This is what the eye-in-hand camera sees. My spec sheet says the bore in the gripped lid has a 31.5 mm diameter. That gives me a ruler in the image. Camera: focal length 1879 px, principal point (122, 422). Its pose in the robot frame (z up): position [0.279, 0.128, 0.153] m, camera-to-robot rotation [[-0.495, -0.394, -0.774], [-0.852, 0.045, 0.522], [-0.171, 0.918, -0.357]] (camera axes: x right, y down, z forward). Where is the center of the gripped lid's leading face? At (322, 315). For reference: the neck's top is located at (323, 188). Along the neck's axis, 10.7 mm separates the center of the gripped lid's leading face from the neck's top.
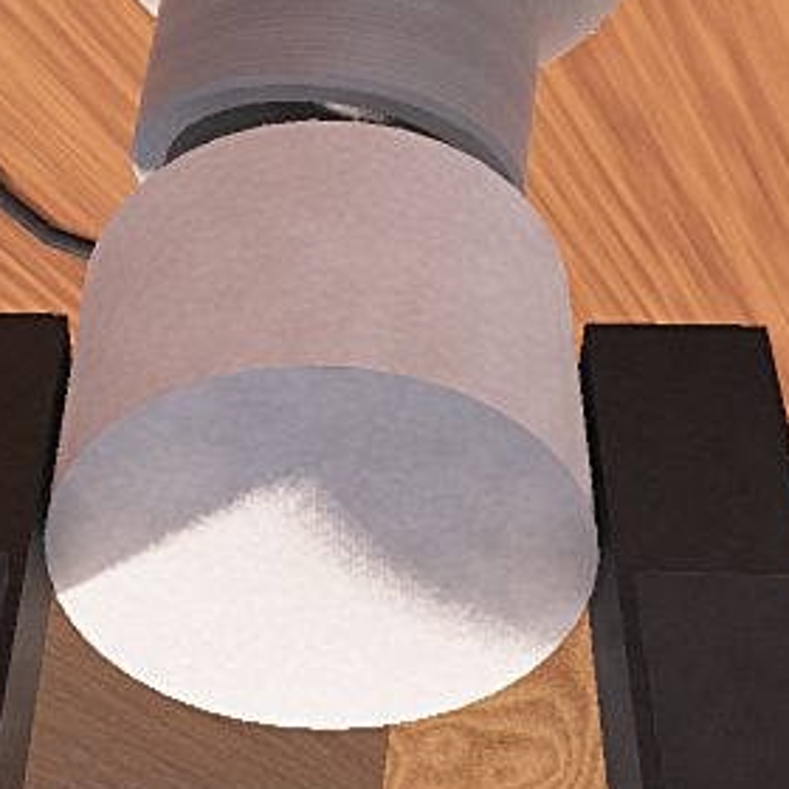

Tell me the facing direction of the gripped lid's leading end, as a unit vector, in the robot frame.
[-0.31, 0.26, -0.91]

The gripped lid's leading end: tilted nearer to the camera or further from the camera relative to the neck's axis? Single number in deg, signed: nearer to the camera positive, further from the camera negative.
-23.4

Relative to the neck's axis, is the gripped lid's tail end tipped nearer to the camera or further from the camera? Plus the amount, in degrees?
23.4° nearer

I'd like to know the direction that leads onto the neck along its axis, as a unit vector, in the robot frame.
[0.00, 0.00, -1.00]

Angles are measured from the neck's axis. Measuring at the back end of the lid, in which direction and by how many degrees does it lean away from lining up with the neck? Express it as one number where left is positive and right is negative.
-4.6°

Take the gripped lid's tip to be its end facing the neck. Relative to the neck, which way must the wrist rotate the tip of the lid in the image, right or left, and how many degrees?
Right, 4.6 degrees

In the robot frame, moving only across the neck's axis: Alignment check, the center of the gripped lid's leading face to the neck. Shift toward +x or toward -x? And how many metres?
0.0003 m +x

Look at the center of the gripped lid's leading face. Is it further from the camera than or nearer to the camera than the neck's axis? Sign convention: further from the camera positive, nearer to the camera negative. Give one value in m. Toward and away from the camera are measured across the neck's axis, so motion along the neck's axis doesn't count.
-0.0004
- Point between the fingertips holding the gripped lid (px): (321, 364)
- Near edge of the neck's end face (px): (337, 87)
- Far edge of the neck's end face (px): (311, 272)
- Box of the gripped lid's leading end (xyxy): [84, 117, 567, 480]
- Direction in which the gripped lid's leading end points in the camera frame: [0.09, -0.71, 0.70]
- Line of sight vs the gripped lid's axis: 41.7°
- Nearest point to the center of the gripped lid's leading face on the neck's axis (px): (304, 314)
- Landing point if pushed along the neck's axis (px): (341, 188)
